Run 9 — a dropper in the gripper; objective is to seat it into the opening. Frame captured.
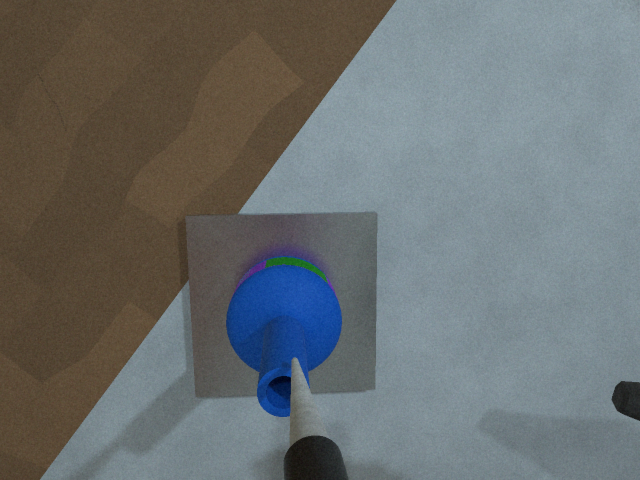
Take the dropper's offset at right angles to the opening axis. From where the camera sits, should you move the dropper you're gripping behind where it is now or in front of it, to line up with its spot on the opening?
Behind

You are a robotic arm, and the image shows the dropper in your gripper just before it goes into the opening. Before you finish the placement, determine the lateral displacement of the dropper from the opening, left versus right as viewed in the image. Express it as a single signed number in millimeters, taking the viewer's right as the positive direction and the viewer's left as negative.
+4 mm

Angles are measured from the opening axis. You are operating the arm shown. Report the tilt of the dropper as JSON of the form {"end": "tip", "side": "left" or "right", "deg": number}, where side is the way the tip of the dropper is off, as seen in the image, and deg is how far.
{"end": "tip", "side": "left", "deg": 3}
